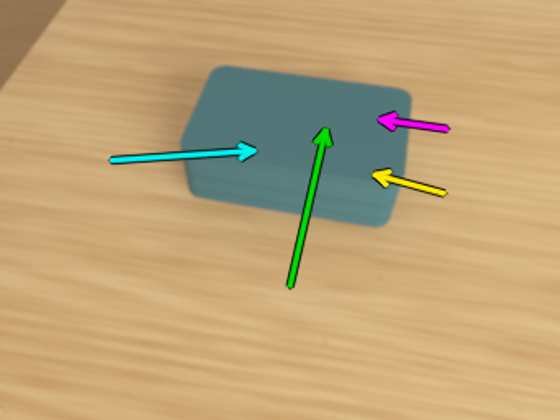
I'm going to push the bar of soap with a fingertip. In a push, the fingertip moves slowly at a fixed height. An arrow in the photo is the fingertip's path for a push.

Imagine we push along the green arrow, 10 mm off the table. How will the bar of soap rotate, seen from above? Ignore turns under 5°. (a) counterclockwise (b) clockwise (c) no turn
a
